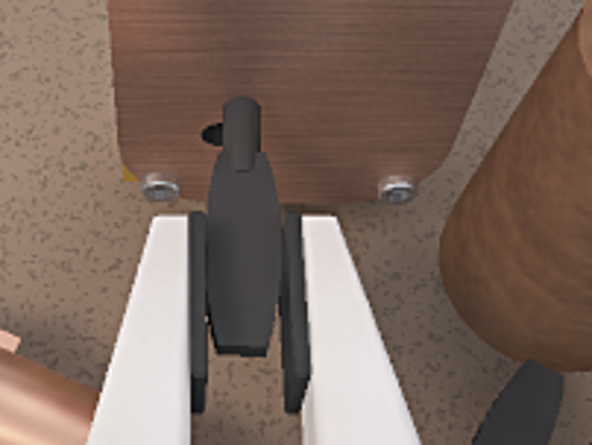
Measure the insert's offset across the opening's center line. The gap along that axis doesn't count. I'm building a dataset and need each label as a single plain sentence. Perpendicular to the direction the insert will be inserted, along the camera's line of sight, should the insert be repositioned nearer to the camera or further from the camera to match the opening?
It should be repositioned further from the camera.
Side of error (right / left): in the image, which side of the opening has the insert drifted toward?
Right
